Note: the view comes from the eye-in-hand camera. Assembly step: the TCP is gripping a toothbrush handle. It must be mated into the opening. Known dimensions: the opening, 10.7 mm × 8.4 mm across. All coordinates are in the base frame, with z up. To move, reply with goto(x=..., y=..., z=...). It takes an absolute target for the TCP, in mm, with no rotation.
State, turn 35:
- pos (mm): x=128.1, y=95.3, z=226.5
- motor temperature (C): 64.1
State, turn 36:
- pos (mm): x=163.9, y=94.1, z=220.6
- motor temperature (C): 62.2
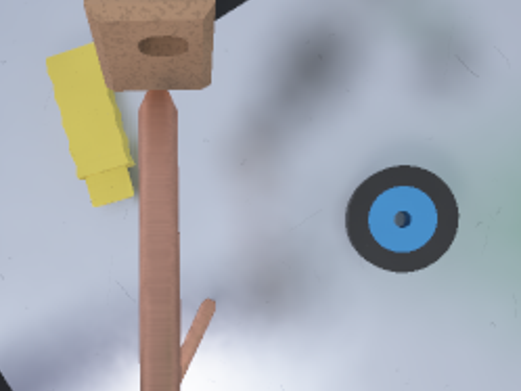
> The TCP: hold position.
goto(x=163.9, y=94.1, z=220.6)

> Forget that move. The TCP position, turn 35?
x=128.1, y=95.3, z=226.5

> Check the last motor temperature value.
62.2 C
